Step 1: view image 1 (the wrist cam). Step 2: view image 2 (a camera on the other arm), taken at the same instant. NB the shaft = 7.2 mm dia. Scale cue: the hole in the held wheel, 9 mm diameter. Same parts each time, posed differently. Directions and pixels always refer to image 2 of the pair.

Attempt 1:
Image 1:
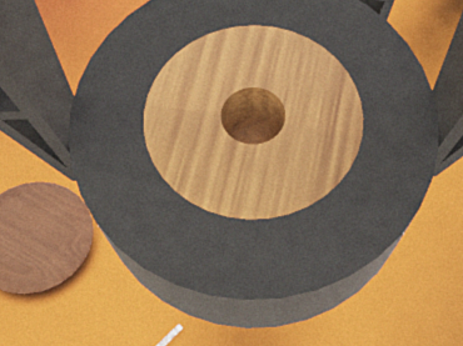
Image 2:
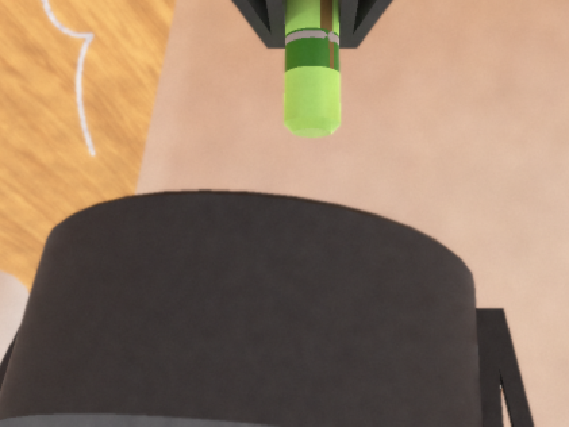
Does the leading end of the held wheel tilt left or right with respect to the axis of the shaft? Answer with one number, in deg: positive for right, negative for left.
5
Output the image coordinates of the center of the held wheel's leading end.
(261, 273)

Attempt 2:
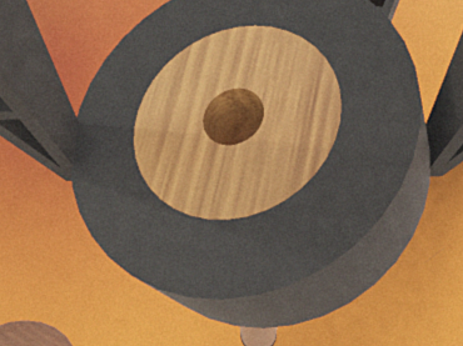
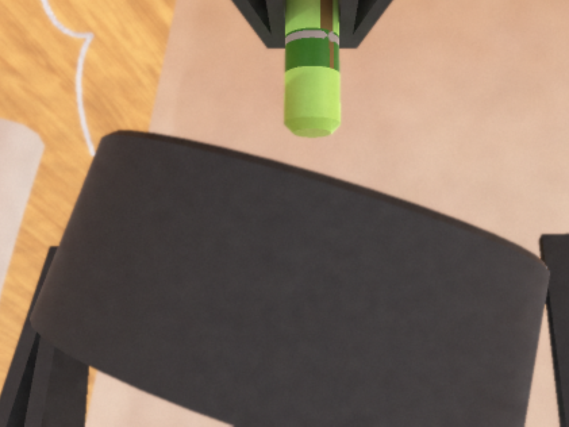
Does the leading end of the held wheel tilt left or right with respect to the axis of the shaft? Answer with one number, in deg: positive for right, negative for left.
16
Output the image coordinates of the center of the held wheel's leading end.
(320, 203)

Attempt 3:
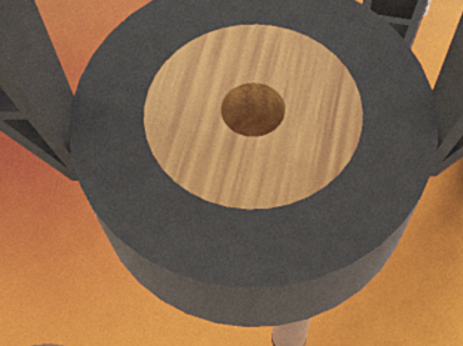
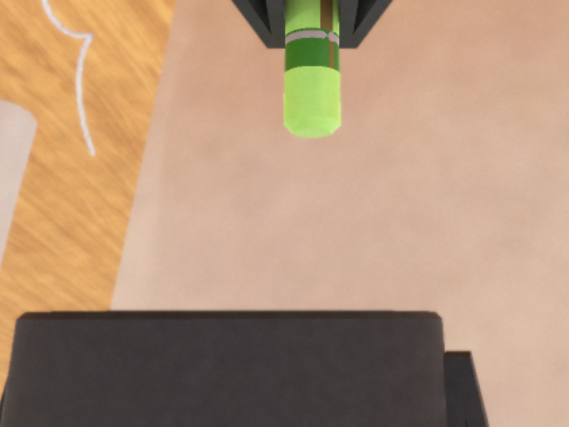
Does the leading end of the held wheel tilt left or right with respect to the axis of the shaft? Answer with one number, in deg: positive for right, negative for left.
0
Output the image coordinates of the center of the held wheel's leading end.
(235, 312)

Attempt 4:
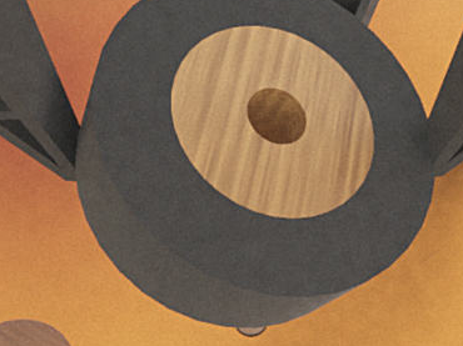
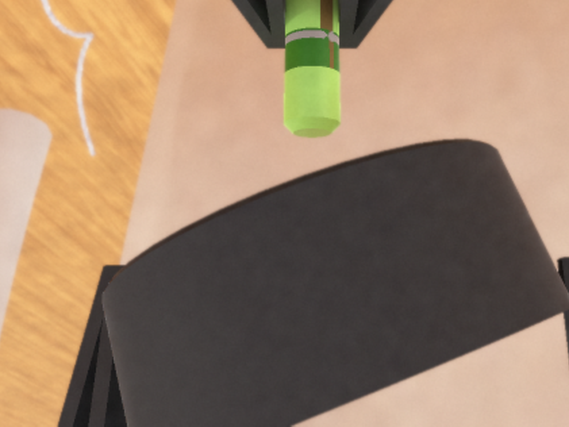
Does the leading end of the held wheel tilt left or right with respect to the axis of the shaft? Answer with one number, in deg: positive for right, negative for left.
-20
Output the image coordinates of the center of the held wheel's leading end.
(307, 227)

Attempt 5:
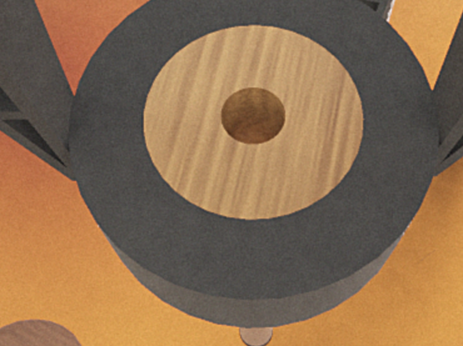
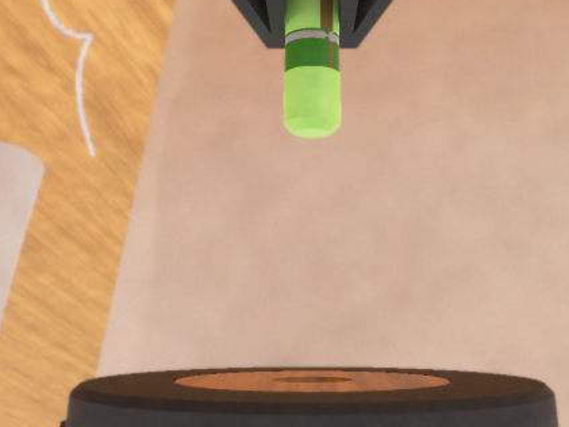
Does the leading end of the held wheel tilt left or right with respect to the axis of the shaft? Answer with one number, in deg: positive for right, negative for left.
0
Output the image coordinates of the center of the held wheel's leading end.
(312, 379)

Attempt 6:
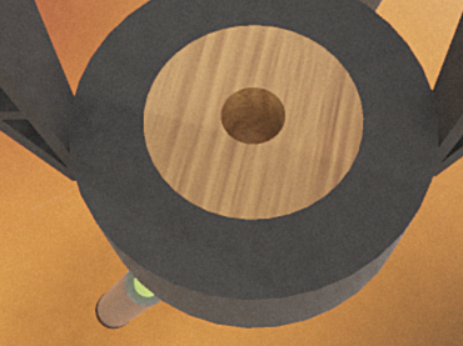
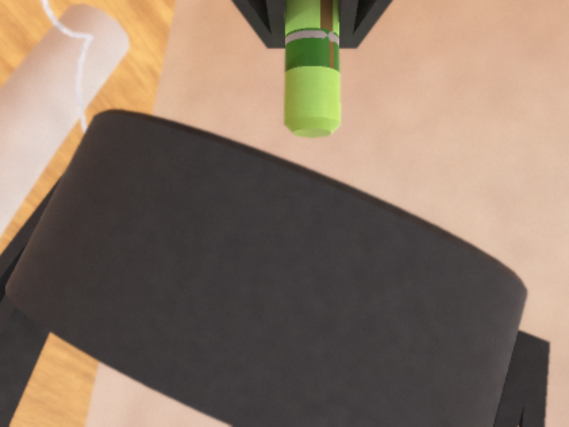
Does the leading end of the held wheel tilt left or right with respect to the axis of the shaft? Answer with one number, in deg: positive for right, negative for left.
21
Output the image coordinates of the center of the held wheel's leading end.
(304, 202)
